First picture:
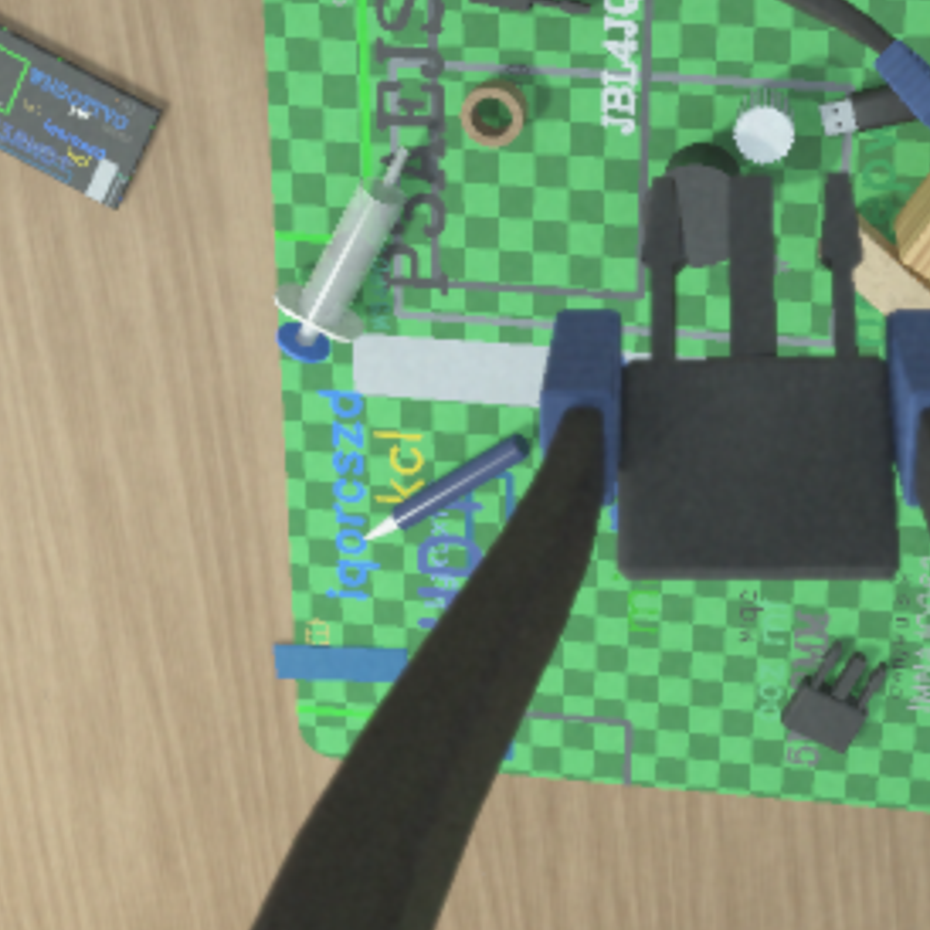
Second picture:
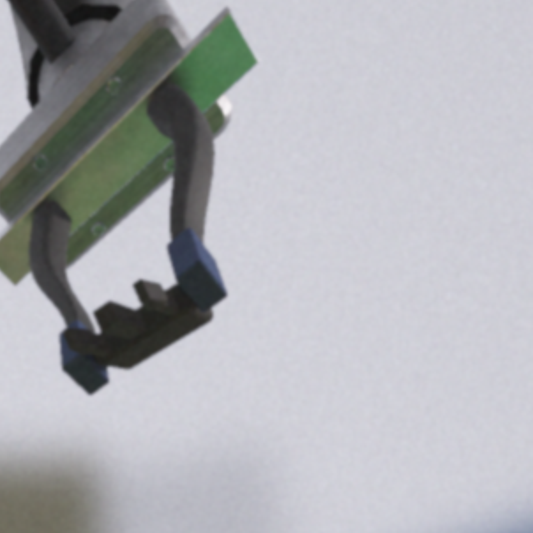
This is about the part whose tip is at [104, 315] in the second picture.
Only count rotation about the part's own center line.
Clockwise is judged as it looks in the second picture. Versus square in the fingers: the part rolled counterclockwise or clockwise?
clockwise
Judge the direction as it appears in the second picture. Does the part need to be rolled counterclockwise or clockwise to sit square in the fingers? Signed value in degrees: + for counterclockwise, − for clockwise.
6
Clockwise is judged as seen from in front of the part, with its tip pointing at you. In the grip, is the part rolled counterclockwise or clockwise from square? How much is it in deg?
6° clockwise
